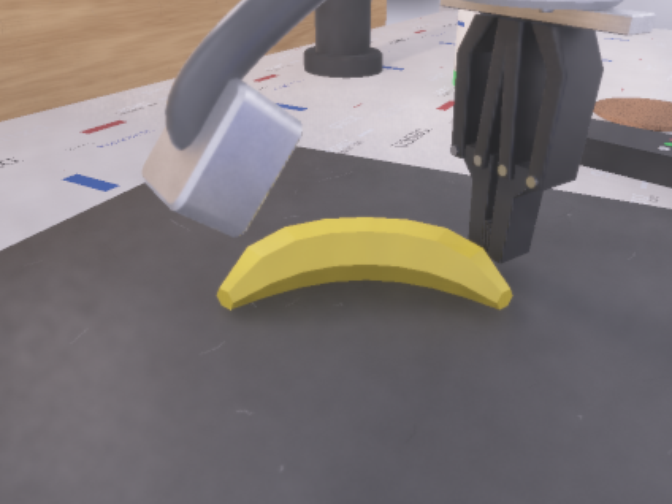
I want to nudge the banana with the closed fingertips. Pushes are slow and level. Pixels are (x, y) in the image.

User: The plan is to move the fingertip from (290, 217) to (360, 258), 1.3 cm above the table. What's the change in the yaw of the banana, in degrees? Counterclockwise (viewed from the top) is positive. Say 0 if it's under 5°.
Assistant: 22
